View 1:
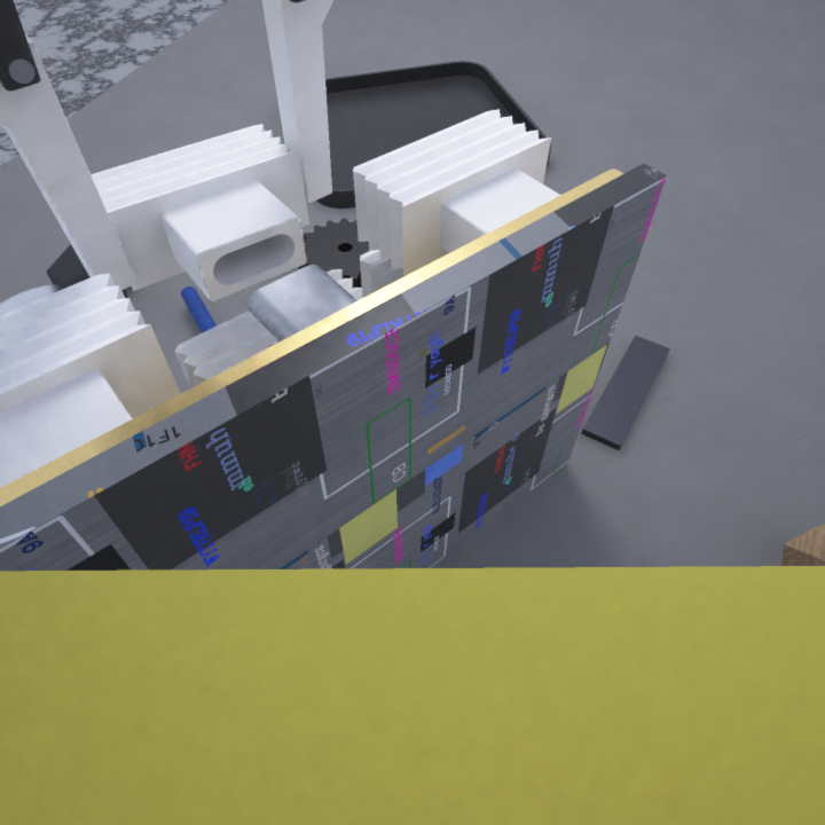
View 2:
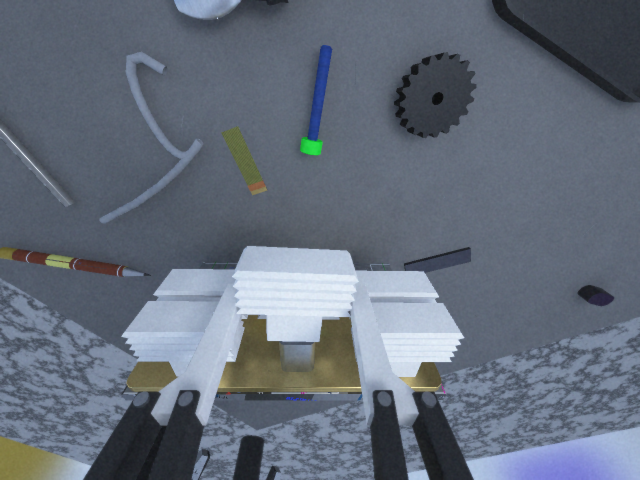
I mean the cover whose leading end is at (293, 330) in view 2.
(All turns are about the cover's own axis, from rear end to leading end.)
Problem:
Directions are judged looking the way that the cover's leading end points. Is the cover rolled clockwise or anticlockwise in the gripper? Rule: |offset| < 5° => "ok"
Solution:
ok
